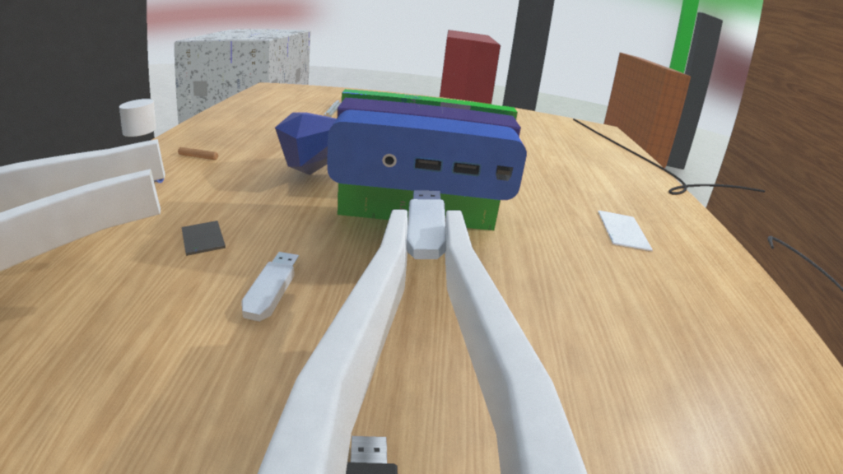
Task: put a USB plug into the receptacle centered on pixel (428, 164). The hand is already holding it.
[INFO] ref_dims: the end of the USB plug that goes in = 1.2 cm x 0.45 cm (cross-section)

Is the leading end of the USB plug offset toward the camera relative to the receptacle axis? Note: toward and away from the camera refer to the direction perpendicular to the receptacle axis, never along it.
No
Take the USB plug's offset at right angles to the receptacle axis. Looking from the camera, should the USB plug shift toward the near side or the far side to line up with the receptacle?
Near side
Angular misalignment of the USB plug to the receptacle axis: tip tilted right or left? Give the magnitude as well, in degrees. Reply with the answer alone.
0.0°
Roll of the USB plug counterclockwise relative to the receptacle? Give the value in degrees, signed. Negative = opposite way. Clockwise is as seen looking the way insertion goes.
5.9
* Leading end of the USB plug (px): (426, 194)
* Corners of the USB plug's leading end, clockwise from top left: (413, 190), (440, 190), (439, 199), (413, 199)
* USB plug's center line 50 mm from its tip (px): (426, 252)
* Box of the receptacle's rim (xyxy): [414, 158, 441, 170]
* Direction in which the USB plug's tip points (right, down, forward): [0.02, -0.50, 0.87]
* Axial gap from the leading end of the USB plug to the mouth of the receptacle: 17.6 mm
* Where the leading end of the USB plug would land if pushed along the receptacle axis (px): (427, 180)
